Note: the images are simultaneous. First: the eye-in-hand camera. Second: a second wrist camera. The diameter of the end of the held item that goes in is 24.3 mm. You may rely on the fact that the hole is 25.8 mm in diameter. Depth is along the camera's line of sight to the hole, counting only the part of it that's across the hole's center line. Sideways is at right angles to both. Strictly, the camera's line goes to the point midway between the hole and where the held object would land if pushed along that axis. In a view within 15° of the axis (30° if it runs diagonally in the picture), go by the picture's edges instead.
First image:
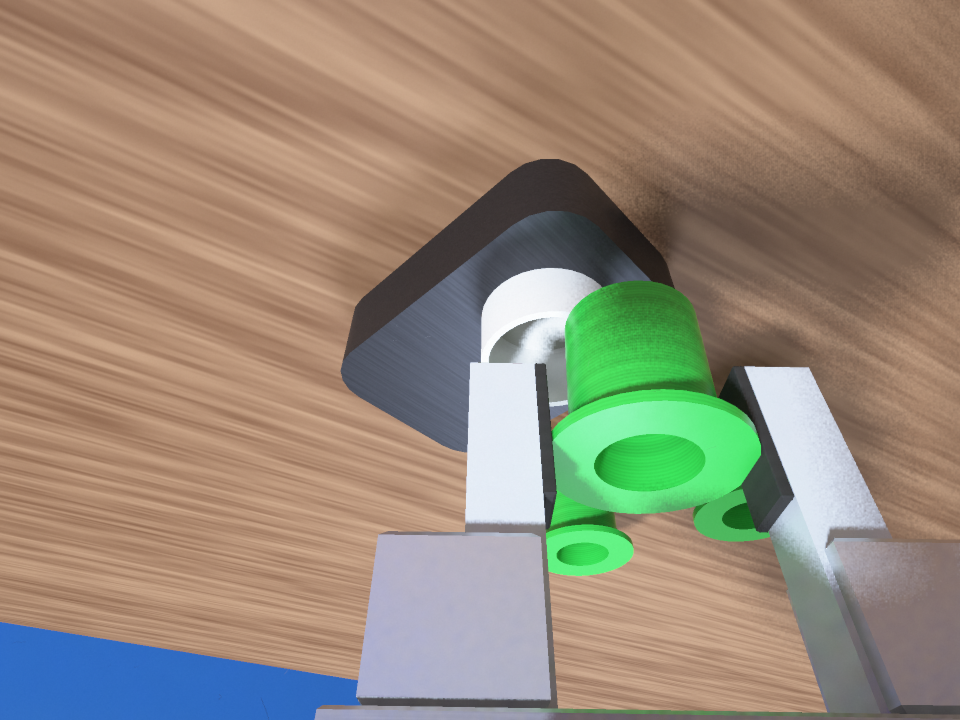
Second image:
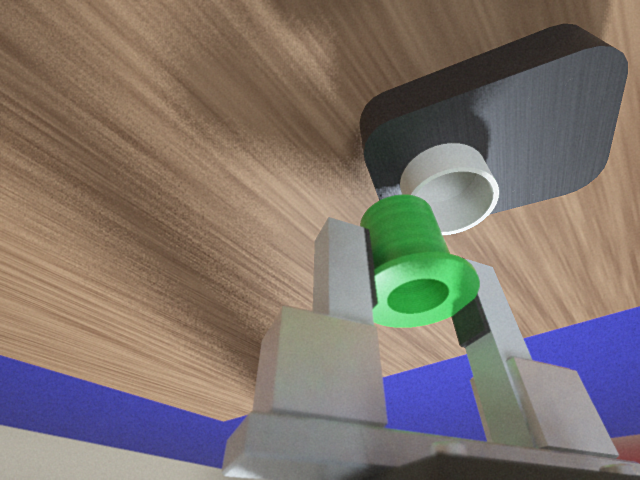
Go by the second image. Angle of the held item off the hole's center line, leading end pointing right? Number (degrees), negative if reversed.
-3.2

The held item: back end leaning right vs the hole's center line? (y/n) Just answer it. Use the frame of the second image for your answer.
Yes
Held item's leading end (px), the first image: (629, 329)
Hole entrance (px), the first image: (550, 362)
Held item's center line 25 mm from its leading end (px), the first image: (645, 440)
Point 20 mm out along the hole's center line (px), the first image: (558, 442)
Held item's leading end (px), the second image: (396, 223)
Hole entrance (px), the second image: (451, 204)
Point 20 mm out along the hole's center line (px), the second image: (468, 250)
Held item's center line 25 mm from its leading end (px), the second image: (413, 283)
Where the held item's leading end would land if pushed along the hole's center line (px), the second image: (395, 218)
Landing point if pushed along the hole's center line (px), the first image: (627, 320)
